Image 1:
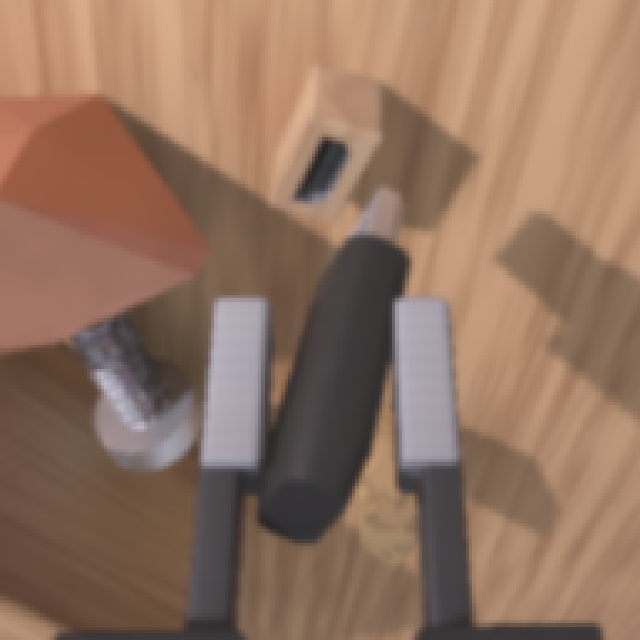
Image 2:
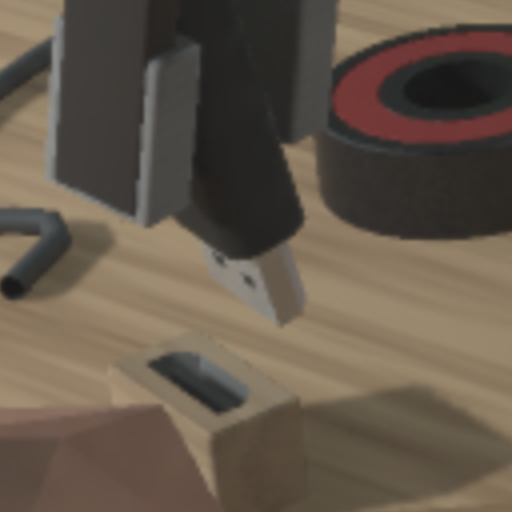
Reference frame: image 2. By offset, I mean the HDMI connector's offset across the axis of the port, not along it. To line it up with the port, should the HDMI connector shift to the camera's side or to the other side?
the camera's side
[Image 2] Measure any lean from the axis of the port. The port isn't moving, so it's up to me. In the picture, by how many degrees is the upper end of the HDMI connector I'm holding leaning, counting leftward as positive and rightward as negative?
10°
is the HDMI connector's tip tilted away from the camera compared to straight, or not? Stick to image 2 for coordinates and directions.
yes
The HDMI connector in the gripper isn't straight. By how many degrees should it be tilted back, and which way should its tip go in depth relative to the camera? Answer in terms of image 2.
5°, tip toward the camera
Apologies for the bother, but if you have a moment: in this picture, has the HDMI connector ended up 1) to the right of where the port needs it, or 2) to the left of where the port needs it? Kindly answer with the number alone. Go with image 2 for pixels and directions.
1
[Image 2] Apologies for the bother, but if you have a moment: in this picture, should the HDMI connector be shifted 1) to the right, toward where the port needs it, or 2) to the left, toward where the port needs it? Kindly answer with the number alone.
2
